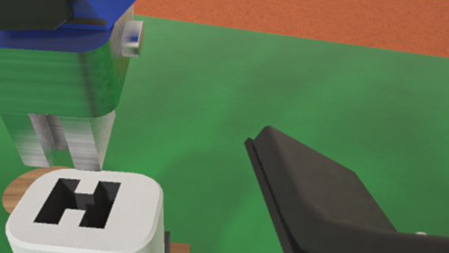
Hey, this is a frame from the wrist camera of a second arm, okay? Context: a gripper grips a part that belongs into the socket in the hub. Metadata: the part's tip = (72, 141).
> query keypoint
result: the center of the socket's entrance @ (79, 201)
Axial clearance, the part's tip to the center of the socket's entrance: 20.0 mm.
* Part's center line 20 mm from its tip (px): (55, 83)
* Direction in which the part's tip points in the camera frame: [0.01, 0.58, 0.82]
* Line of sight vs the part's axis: 44°
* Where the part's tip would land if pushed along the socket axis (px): (83, 196)
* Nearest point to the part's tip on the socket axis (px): (68, 145)
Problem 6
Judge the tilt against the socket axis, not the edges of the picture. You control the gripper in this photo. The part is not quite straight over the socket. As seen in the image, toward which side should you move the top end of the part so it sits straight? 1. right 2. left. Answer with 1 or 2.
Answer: 1
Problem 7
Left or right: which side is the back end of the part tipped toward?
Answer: Left
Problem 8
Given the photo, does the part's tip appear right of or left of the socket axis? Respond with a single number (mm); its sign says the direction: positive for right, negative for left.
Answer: +1.5
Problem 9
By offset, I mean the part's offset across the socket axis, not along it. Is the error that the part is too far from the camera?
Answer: Yes
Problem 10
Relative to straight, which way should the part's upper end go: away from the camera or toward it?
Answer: Its upper end should go away from the camera.
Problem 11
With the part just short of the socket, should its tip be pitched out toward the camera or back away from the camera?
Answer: Out toward the camera
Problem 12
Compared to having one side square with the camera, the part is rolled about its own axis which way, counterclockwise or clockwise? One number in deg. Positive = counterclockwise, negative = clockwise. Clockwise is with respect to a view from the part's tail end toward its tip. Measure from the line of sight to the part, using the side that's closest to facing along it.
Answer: -26
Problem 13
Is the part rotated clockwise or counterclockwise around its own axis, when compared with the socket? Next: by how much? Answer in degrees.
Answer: 2° counterclockwise
